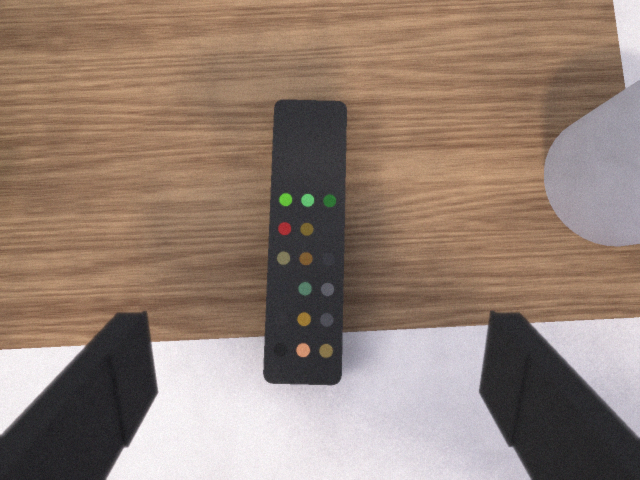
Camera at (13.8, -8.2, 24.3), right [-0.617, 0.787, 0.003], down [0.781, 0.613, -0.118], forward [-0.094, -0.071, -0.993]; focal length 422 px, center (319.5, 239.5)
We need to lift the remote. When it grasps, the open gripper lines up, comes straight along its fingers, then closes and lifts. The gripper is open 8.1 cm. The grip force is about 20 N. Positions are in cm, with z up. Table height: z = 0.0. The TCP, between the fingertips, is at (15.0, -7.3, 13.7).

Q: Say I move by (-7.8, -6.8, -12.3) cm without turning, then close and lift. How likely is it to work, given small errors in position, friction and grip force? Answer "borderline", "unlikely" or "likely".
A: likely
